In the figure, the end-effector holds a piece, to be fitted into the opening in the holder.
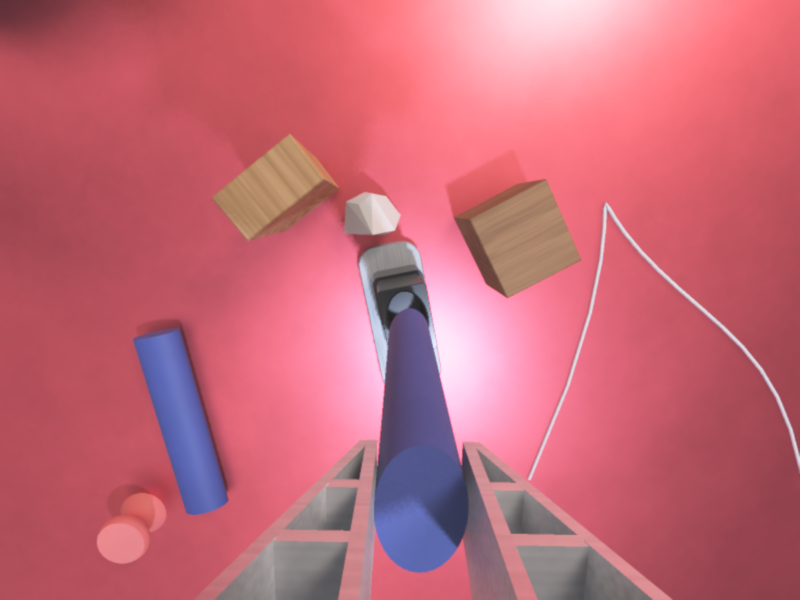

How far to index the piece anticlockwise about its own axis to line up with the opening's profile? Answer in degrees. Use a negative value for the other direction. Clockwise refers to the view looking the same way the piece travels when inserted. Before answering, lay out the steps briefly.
Across its tip, its midline runs from (388, 338) to (429, 339)
Matched to the opening, that would run from (388, 343) to (429, 335)
So it's rolled about 12° clockwise
Answer: +12
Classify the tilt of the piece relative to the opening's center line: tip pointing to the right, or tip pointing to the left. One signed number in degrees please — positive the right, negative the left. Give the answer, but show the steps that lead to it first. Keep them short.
Tip at (409, 339)
50 mm back along its center line: (412, 379)
If it were straight, that would be at (420, 378)
The difference has a component of 8.3 px to the left
At about 2.88 px/mm, that's 8.3 / 2.88 = 2.9 mm
Its rear end leans asin(2.9 / 50) = 3° that way, so its tip points to the right
Answer: +3
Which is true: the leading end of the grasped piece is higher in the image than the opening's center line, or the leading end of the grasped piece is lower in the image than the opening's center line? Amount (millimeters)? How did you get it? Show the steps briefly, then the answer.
Tip at (409, 339), opening at (407, 320)
Gap along the axis ≈ 27.6 mm
Pushed straight in, it lands at (404, 324)
Its miss has a component of 4.2 px toward the bottom of the picture
Scale that way ≈ 1.92 px/mm
Offset = 4.2 / 1.92 = 2.2 mm
Answer: lower, 2.2 mm
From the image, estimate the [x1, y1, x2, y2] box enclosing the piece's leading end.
[388, 308, 430, 369]
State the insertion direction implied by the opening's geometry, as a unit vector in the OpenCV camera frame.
[-0.06, -0.19, 0.98]
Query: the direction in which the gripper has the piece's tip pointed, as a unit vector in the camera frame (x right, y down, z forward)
[0.00, -0.20, 0.98]
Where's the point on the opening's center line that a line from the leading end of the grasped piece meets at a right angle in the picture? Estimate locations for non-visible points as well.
(412, 334)
